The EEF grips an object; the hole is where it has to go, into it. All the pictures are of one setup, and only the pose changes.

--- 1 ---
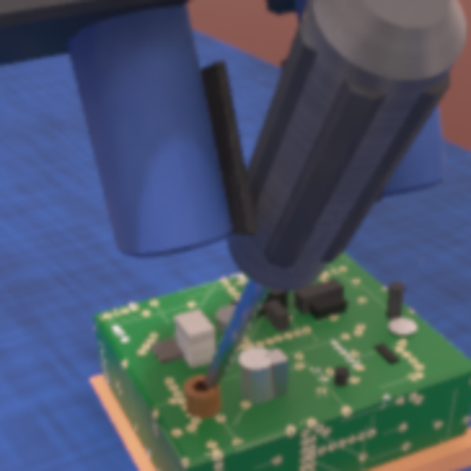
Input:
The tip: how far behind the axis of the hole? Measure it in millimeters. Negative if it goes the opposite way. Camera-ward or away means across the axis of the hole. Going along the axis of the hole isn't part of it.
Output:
-0.1
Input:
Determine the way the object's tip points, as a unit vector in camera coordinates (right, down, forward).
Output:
[-0.18, 0.32, 0.93]

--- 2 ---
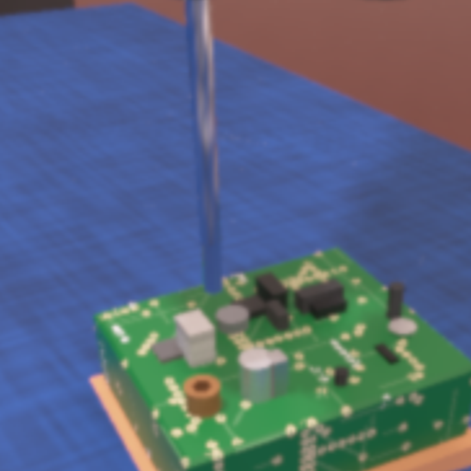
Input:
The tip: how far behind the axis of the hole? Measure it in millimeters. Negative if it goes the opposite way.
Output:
1.3
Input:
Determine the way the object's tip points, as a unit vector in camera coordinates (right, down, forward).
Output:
[0.05, 0.76, 0.65]

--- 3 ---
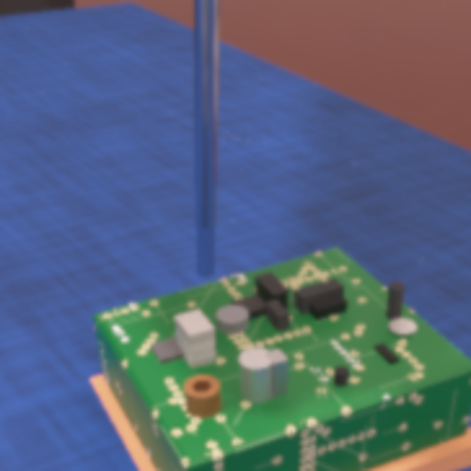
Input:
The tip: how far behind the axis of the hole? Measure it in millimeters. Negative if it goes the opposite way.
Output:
2.6
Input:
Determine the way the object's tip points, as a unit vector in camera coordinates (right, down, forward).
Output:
[-0.01, 0.74, 0.67]

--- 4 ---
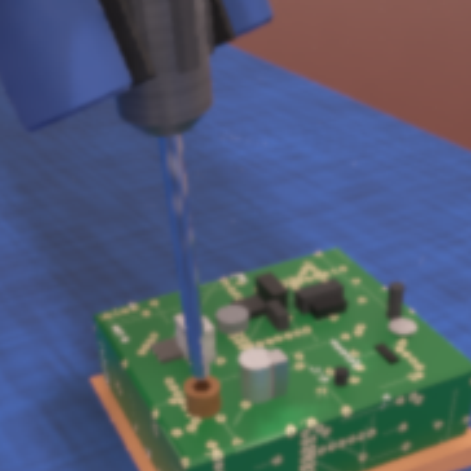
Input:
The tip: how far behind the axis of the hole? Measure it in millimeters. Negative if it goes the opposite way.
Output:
0.0
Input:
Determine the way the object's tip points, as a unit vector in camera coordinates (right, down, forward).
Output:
[0.09, 0.74, 0.66]

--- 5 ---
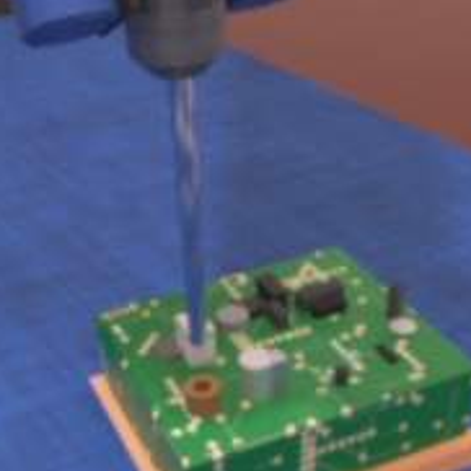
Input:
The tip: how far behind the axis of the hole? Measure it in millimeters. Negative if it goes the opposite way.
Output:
0.0
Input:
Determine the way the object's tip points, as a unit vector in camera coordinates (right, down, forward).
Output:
[0.05, 0.76, 0.65]

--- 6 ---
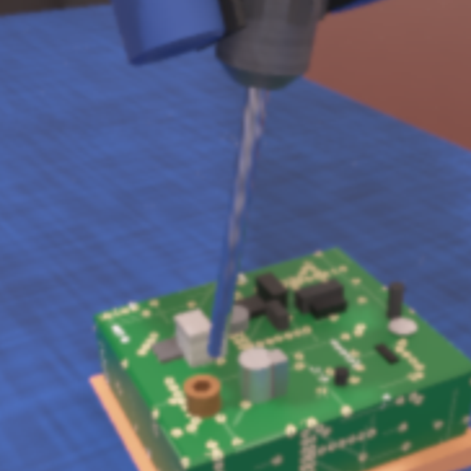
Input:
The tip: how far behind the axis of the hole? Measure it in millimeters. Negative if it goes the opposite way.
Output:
-0.7
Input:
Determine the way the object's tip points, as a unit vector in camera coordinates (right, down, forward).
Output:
[-0.13, 0.81, 0.57]

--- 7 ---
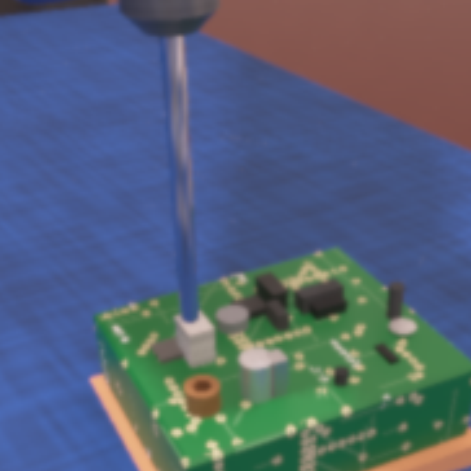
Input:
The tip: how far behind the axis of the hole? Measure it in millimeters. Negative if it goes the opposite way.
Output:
0.1
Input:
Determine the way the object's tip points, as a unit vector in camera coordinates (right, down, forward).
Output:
[0.04, 0.79, 0.61]

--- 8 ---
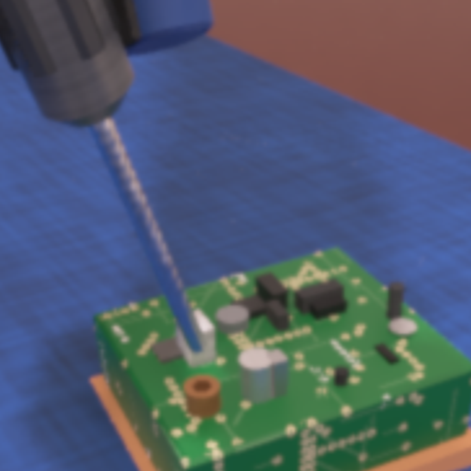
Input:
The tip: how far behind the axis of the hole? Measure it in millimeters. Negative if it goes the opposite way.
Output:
0.1
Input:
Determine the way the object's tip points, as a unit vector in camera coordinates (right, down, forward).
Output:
[0.29, 0.64, 0.71]
